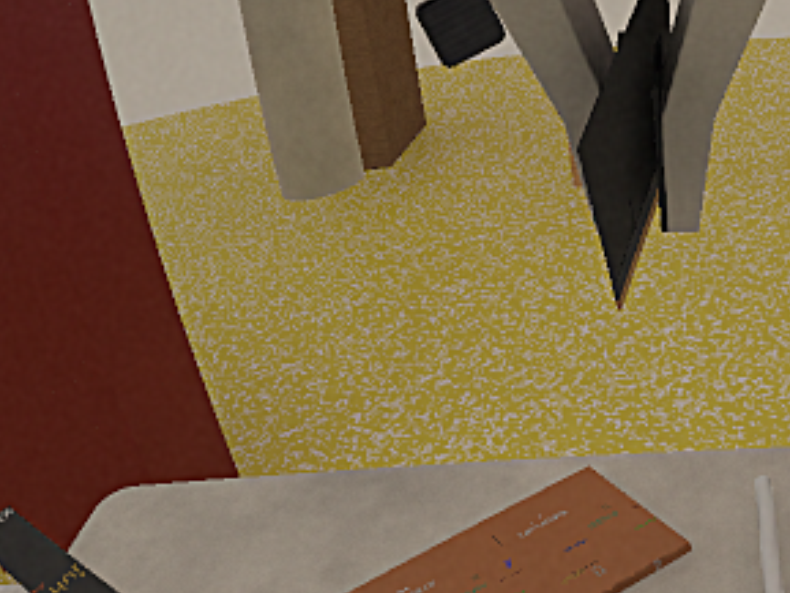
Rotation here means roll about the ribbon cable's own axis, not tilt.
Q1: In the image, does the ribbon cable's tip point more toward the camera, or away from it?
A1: away
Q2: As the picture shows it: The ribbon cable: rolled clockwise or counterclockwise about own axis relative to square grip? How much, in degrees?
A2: clockwise, 16°
